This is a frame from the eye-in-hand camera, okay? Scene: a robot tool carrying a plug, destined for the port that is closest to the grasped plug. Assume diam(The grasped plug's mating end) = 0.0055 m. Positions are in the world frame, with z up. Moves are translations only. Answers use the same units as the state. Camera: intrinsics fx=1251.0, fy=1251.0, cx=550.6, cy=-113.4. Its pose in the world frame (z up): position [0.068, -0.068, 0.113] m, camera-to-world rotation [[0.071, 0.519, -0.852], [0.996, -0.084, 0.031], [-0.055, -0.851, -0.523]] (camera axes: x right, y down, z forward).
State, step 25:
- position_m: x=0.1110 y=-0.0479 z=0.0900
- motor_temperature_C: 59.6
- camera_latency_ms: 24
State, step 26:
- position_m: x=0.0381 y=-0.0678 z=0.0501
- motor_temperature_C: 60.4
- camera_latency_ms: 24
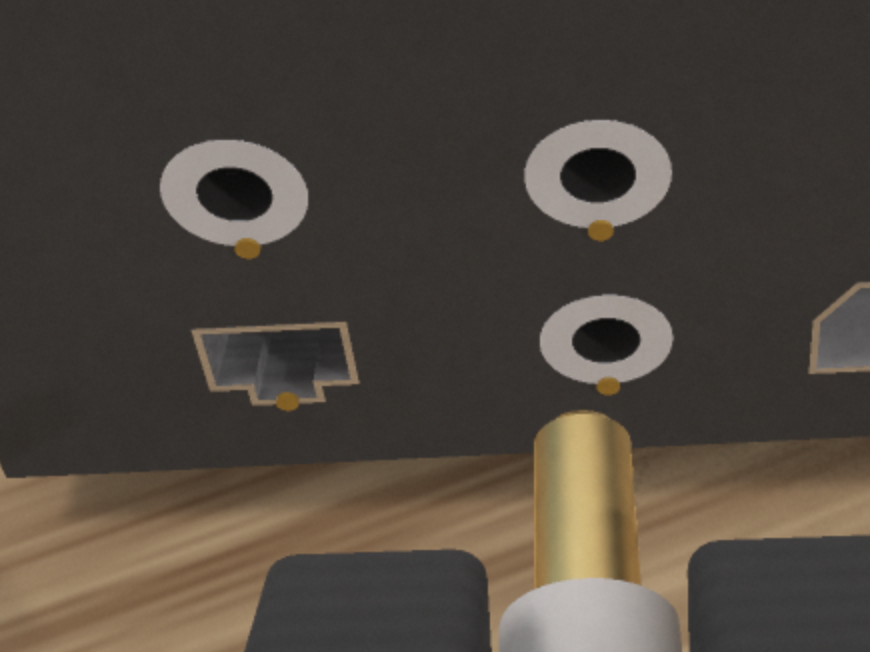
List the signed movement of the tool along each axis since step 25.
x=-0.0729 y=-0.0199 z=-0.0399
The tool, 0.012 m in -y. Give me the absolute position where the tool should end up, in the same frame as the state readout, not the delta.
x=0.0381 y=-0.0798 z=0.0501
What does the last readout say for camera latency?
24 ms
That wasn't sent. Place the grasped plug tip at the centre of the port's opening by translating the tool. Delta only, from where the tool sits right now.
x=-0.0259 y=0.0034 z=-0.0057
